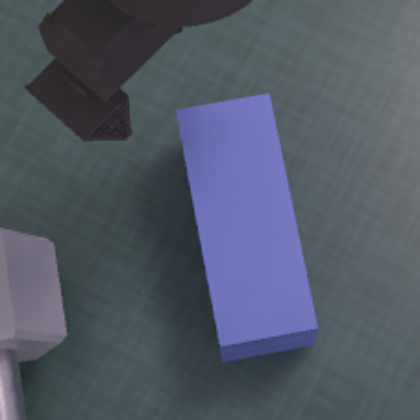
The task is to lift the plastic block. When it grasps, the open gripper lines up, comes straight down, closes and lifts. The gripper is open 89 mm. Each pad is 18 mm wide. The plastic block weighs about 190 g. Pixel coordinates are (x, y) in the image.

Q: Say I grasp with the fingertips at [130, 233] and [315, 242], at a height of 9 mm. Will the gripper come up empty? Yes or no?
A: No
